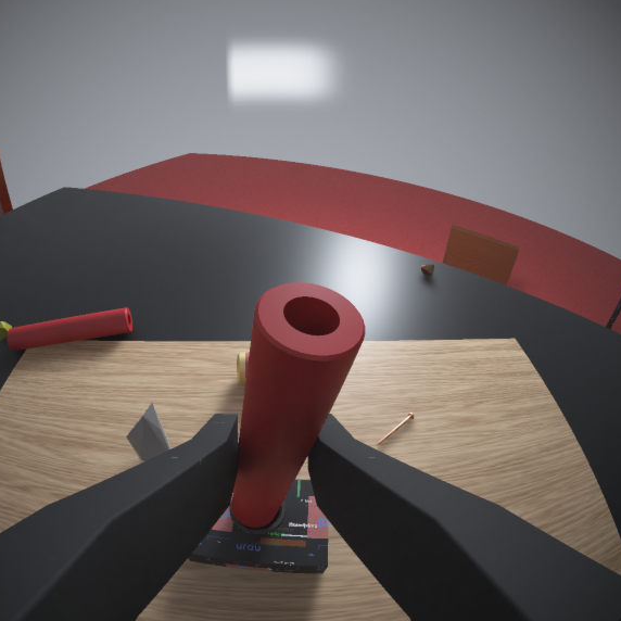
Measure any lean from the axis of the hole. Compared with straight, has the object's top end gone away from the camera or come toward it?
Toward
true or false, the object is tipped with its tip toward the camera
false
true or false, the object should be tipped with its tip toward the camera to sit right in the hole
true
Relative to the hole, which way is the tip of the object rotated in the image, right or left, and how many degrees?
Left, 7 degrees
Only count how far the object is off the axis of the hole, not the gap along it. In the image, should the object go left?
No
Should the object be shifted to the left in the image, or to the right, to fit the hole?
It should be shifted to the right.
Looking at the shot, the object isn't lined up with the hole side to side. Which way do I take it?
Right
